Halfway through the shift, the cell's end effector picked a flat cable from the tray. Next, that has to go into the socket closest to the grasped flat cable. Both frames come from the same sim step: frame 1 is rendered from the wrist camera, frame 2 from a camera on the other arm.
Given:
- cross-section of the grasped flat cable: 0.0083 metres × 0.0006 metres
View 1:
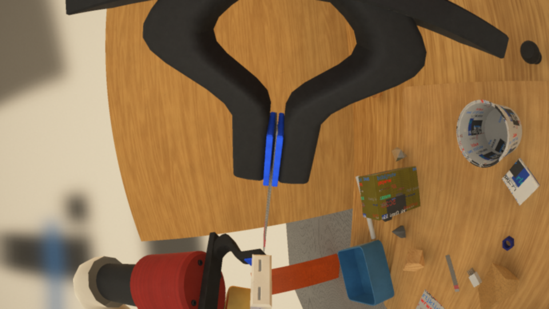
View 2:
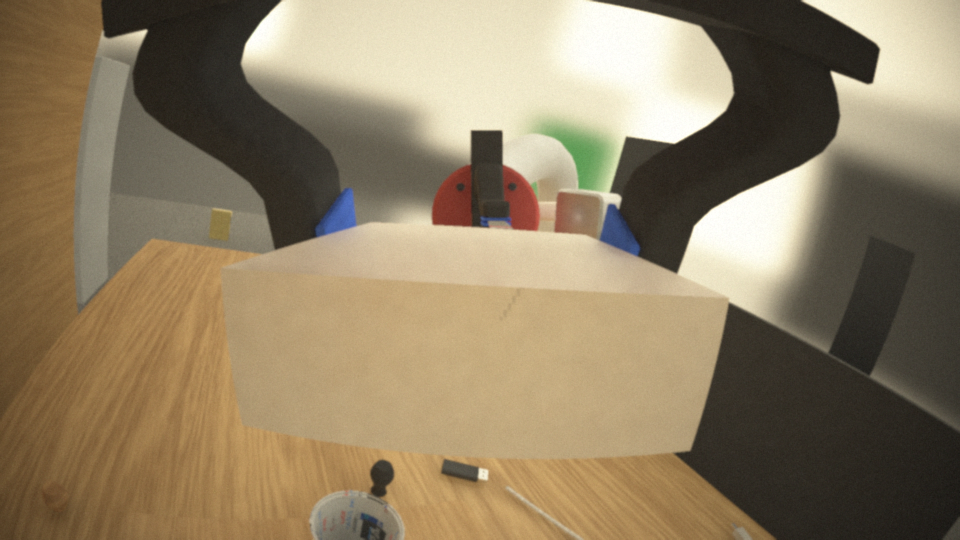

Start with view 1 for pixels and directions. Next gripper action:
Move the flat cable 2.0 mm towards the camera. Then push it straight in.

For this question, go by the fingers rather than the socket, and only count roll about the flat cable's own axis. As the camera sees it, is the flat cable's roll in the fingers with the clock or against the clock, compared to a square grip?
against the clock

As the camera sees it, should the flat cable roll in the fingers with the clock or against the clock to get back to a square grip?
with the clock
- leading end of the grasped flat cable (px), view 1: (263, 242)
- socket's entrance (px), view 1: (259, 293)
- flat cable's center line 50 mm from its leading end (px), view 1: (274, 142)
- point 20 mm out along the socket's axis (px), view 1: (260, 284)
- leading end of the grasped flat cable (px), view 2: (501, 229)
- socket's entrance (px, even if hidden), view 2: (531, 261)
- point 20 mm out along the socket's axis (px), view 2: (521, 247)
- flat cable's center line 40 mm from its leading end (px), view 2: (497, 222)
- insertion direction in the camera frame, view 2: [0.00, 0.19, -0.98]
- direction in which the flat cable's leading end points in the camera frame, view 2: [0.00, 0.18, -0.98]
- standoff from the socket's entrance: 69.0 mm
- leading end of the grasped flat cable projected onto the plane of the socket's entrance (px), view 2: (521, 261)
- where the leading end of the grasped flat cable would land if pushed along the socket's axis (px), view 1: (259, 290)
